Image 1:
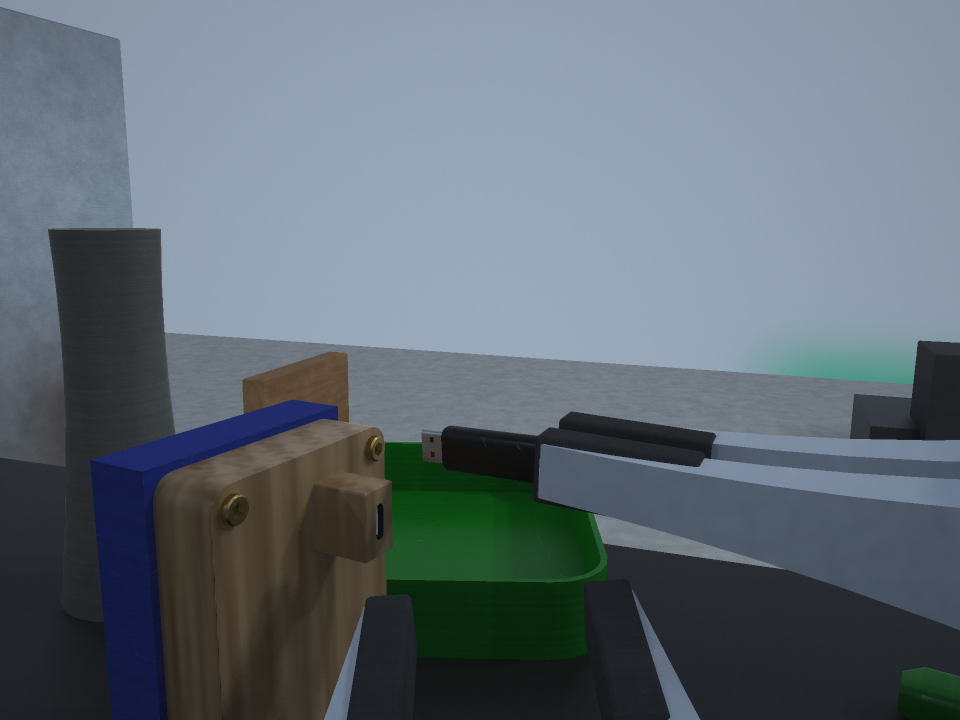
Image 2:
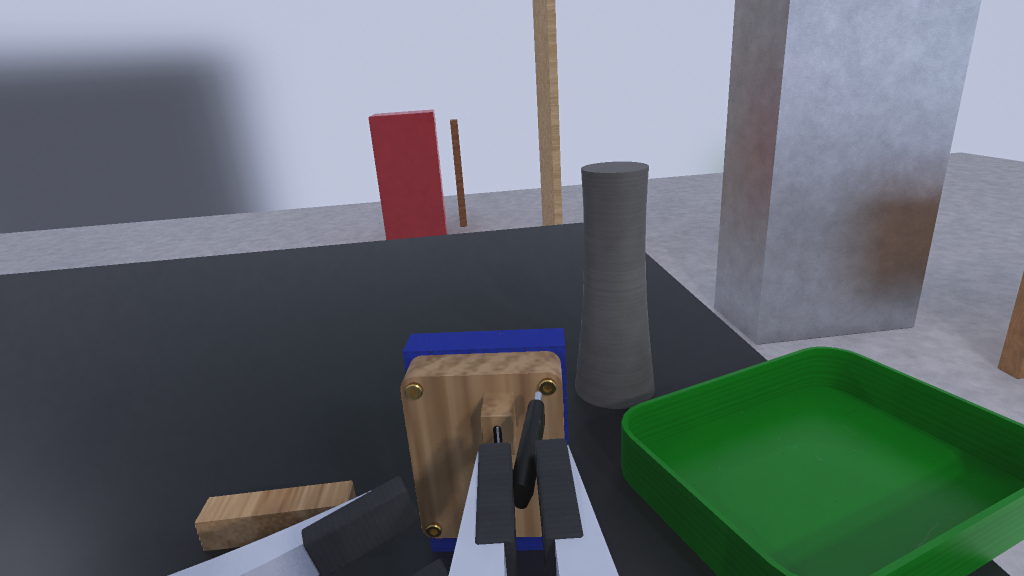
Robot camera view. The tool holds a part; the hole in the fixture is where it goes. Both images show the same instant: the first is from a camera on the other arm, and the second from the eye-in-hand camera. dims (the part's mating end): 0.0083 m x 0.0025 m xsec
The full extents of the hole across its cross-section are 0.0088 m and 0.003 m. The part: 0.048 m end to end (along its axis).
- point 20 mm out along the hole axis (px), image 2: (493, 474)
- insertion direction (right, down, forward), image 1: [-0.88, -0.09, 0.46]
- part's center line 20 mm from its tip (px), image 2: (532, 435)
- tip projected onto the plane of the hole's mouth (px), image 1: (414, 442)
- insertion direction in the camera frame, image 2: [0.04, -0.35, 0.94]
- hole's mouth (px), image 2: (497, 436)
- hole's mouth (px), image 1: (379, 521)
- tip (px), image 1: (424, 444)
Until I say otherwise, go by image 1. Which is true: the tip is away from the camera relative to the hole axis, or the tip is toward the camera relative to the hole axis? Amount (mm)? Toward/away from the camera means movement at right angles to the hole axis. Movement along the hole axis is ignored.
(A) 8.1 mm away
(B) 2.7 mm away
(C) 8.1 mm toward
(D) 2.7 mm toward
A
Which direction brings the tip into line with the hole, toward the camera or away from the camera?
toward
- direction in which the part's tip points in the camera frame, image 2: [0.15, -0.30, 0.94]
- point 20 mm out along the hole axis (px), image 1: (454, 538)
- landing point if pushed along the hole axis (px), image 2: (538, 397)
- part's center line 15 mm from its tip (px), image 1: (475, 451)
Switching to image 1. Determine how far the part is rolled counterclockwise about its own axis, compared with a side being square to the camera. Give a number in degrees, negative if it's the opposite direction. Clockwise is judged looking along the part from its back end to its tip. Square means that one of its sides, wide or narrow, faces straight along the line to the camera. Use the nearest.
+18
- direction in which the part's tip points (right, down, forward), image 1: [-0.83, -0.05, 0.55]
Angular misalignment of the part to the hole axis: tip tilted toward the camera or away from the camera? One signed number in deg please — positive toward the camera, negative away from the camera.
-7
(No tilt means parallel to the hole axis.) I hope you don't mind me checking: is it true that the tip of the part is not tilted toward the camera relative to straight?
Yes
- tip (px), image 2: (539, 402)
